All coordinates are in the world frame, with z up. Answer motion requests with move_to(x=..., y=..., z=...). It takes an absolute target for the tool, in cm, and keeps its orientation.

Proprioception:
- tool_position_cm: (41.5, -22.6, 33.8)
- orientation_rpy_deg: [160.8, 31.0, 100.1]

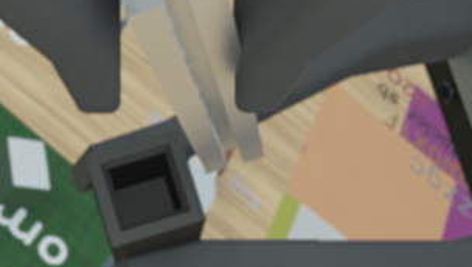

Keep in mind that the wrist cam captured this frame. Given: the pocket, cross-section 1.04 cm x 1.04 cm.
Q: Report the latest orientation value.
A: [160.8, 31.0, 100.1]

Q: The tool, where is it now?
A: (41.5, -22.6, 33.8)
